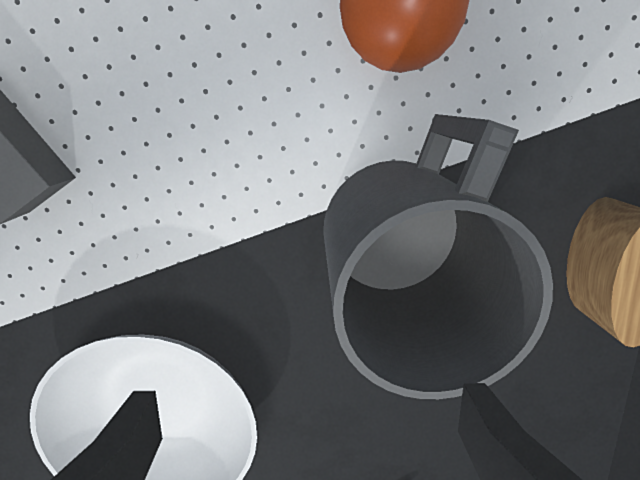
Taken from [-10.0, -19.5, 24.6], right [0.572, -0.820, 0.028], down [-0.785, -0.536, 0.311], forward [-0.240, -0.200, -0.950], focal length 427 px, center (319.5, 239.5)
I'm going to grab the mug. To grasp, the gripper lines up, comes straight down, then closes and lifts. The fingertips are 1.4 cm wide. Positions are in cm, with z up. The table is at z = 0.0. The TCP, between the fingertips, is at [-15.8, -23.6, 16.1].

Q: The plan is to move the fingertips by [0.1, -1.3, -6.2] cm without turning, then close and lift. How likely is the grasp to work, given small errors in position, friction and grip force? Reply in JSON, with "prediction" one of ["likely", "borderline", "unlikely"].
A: {"prediction": "borderline"}

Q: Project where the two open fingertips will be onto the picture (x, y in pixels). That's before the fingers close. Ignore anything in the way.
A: [242, 316] and [431, 312]
